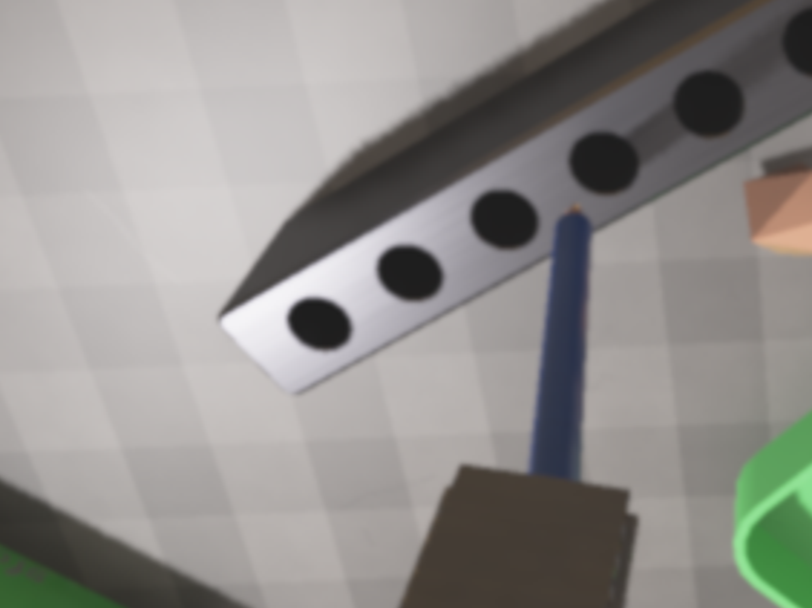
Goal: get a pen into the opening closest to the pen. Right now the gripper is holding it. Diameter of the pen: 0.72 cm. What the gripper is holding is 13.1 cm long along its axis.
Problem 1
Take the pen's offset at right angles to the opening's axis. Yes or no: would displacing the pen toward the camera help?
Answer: Yes
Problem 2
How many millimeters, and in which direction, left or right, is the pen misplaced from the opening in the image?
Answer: 3.2 mm, left
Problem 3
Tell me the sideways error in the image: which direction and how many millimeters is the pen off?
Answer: Left, 3.2 mm
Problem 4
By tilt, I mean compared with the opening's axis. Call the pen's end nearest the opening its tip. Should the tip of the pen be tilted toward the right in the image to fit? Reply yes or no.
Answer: yes
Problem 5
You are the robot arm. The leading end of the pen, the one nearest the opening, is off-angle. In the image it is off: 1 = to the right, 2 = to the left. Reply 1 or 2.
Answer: 2
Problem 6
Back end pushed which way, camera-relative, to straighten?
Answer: Away from the camera.
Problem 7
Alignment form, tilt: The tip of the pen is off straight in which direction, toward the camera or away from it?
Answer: The tip is off straight by 5° away from the camera.
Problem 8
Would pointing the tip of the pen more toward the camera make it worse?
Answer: No
